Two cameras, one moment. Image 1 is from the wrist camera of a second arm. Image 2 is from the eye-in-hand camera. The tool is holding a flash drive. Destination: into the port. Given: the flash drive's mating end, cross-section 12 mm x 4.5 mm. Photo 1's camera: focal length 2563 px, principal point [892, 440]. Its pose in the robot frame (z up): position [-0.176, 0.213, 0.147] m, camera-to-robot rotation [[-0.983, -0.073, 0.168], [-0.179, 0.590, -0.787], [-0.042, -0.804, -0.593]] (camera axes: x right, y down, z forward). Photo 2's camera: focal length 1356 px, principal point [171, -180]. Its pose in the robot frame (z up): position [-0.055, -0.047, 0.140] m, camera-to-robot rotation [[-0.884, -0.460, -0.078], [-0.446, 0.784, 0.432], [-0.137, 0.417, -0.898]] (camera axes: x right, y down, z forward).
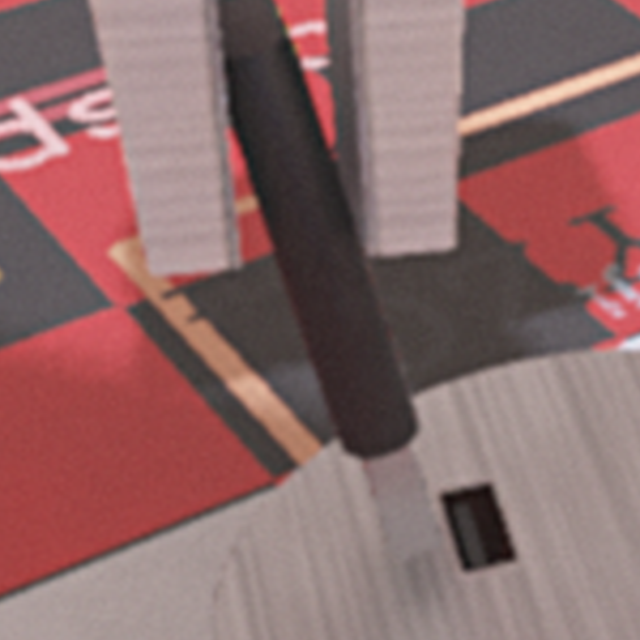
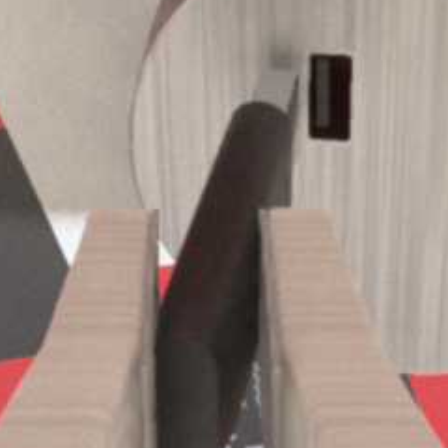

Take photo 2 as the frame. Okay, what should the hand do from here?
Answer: Tilt the flash drive's rear end 6° right and 5° away from the camera, pivoting on its leading end. Move the flash drive 6 mm right and 1 mm toward the camera. Then guide it straight in.

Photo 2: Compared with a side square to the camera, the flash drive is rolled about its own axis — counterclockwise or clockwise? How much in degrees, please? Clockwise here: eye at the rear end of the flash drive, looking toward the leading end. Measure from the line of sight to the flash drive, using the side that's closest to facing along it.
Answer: counterclockwise, 15°
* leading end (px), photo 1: [410, 521]
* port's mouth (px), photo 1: [478, 526]
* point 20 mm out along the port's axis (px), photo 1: [445, 344]
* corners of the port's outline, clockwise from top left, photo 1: [437, 493], [492, 480], [520, 561], [462, 575]
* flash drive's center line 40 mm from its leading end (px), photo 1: [276, 122]
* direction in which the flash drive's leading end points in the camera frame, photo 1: [0.17, 0.82, 0.54]
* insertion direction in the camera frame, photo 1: [0.04, 0.80, 0.59]
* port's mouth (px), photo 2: [330, 97]
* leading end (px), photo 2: [279, 112]
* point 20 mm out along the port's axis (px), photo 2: [324, 209]
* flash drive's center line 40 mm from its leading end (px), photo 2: [207, 339]
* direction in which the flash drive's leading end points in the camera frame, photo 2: [0.24, -0.33, 0.91]
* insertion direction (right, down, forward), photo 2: [0.14, -0.42, 0.90]
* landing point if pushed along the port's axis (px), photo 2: [281, 99]
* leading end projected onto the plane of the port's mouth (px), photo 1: [415, 545]
